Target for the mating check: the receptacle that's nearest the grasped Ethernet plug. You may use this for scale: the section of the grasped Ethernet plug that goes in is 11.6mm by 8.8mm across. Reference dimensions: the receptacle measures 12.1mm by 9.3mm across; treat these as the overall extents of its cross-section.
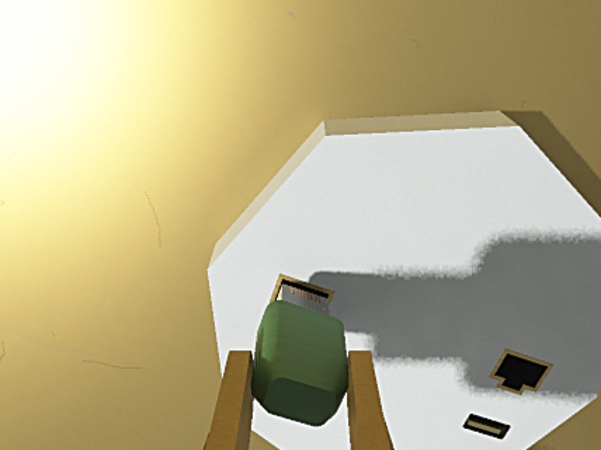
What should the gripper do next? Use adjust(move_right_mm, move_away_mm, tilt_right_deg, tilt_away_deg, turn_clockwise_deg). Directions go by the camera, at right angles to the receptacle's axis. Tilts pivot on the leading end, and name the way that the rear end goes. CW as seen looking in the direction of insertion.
adjust(0.1, -0.2, 0, 0, 0)
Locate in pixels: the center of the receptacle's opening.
x=301, y=298
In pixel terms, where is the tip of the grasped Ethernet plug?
x=300, y=302
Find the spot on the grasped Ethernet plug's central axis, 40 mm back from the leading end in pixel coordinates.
x=299, y=391
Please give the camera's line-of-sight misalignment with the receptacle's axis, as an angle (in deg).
25°
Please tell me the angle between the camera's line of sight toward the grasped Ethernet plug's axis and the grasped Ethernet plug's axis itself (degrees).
25°
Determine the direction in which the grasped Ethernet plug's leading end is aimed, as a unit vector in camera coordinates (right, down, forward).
[0.00, -0.54, 0.84]
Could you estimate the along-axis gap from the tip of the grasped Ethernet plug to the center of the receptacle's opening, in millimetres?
1.8 mm
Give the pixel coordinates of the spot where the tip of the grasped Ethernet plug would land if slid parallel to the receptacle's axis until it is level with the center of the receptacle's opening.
x=300, y=299
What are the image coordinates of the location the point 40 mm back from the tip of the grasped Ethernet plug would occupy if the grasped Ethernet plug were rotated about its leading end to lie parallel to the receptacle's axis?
x=299, y=391
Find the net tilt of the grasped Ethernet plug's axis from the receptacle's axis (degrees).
0°
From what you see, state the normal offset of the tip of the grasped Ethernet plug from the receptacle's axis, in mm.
0.2 mm
